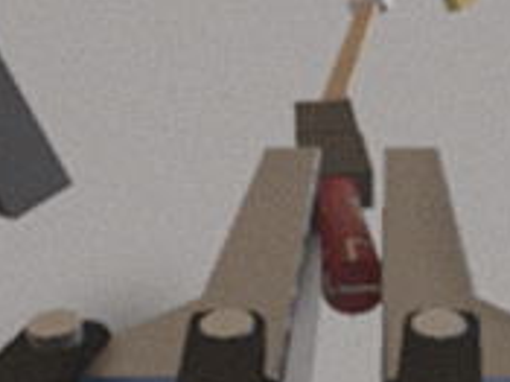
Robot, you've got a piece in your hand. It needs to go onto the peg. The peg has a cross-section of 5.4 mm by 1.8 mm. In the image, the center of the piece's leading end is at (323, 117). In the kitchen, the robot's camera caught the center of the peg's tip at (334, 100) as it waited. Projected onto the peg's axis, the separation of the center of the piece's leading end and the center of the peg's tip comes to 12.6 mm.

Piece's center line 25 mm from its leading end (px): (332, 169)
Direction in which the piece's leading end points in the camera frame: [-0.12, -0.35, 0.93]
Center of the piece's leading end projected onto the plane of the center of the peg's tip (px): (332, 93)
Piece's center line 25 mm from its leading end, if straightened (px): (301, 176)

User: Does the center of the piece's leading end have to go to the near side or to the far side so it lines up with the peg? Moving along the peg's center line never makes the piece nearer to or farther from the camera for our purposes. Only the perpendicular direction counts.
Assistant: Far side

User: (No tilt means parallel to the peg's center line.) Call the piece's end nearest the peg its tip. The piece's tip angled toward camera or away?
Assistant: away

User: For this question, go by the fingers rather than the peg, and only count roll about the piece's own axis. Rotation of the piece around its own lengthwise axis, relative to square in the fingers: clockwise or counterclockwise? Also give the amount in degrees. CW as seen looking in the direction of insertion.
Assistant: 0°

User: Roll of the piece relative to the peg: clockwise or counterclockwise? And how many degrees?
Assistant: 22° clockwise

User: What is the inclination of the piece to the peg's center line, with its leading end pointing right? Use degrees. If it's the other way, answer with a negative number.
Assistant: -9

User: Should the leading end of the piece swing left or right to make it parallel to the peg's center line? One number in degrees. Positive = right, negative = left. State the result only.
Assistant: 9
